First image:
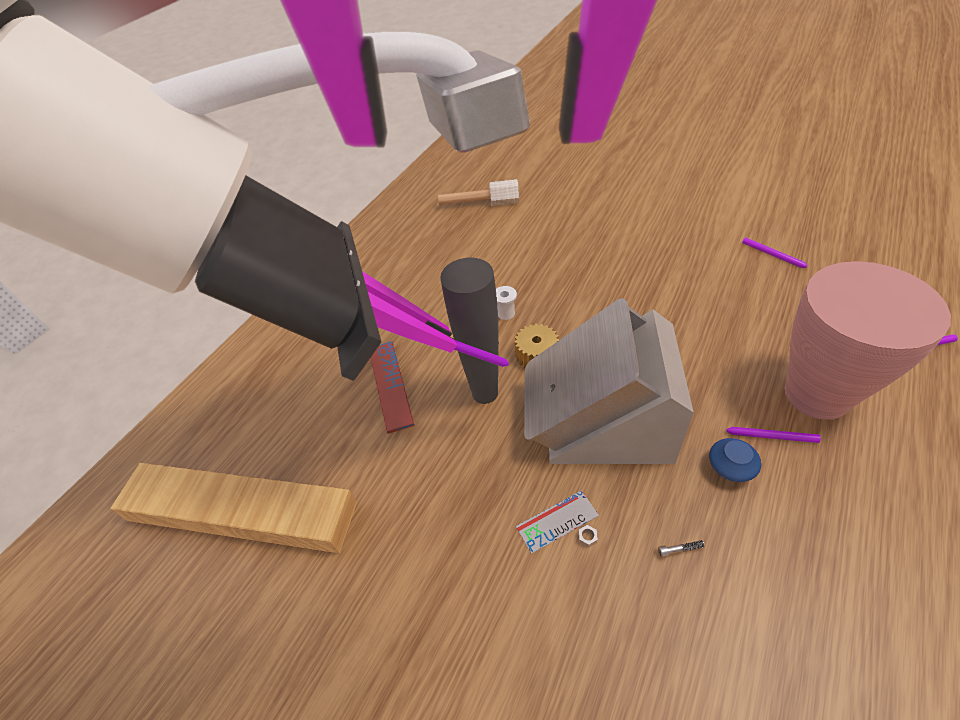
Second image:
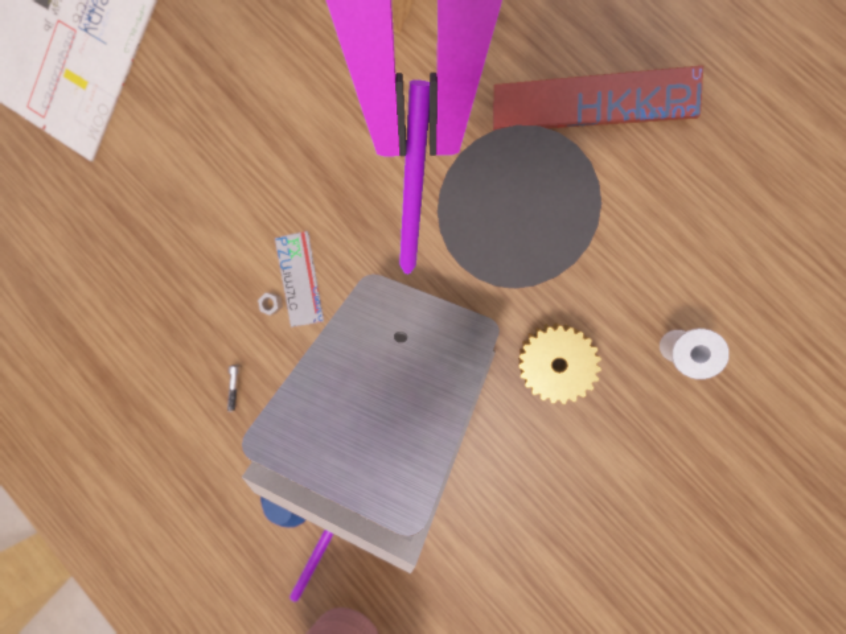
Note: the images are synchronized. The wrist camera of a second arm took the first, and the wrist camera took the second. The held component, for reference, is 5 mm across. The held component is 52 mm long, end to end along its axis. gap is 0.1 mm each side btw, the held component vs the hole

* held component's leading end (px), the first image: x=508, y=364
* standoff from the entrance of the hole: 34.0 mm
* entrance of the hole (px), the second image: x=400, y=337
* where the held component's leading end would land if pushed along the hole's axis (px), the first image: x=551, y=388
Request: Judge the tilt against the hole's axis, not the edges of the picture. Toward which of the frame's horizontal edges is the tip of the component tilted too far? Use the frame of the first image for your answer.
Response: Toward the top edge
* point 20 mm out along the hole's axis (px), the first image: x=527, y=373
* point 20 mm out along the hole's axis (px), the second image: x=404, y=302
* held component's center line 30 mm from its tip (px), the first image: x=461, y=347
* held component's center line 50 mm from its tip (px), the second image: x=420, y=90
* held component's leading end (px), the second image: x=407, y=271
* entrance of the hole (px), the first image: x=552, y=388
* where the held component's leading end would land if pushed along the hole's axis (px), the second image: x=400, y=335
